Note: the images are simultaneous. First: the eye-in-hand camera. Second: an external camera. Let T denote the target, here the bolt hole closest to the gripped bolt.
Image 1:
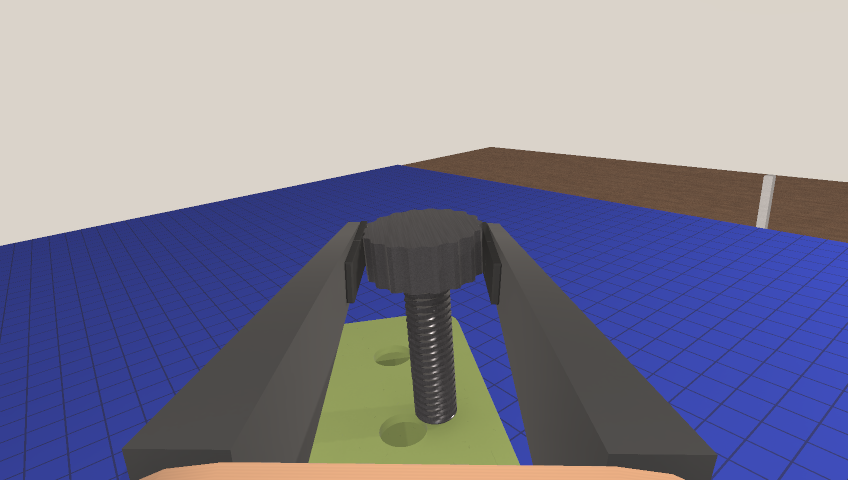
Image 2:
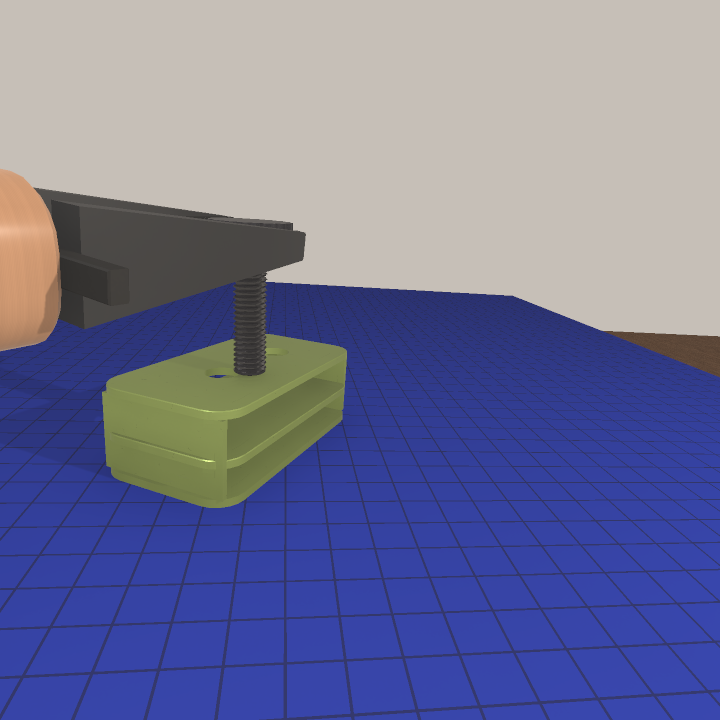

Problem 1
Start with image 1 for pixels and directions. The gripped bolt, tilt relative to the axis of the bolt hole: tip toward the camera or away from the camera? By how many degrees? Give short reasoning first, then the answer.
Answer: If it were straight, the gripped bolt would be seen about 52° from end-on
It's seen about 50° from end-on
Its tail end leans 52 - 50 = 2° toward the camera, so its tip points away from the camera
=> away, 2°
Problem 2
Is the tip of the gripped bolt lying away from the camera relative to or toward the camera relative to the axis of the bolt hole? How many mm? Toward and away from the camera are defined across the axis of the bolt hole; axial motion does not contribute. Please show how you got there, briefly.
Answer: Image 1: tip at (436, 410), bolt hole at (403, 429)
Image 2: tip at (249, 371), bolt hole at (221, 372)
Let g be the gap along the axis, d the offset away from image 1's camera, and s the offset to the right in image 1
s ≈ 12.5 mm
In image 1 it looks 4.9 mm out along the axis: 0.77 g + 0.64 d - 0.03 s = 4.9
In image 2 it looks 13.3 mm across the axis (right is positive): 0.64 d + 0.77 s = 13.3
Solving: g = 2.1 mm, d = 5.7 mm
=> away, 5.7 mm
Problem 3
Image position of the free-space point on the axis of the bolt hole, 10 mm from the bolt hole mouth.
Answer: (400, 406)
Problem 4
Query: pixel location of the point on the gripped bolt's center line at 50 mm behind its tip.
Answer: (426, 288)
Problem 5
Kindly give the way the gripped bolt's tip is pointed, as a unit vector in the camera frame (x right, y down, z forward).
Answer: [0.07, 0.94, 0.35]
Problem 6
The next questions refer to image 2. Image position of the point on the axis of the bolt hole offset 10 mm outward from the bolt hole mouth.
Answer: (222, 353)
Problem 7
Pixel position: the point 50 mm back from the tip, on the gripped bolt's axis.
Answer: (250, 269)
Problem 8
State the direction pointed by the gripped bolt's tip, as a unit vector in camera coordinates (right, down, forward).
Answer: [-0.06, 0.96, 0.29]
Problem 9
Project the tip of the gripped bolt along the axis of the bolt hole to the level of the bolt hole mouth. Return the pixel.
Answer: (249, 374)
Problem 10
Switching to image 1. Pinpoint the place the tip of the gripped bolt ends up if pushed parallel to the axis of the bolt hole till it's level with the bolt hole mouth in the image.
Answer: (436, 415)
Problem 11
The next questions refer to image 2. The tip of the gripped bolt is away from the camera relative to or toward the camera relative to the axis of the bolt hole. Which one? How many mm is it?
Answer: toward, 3.3 mm
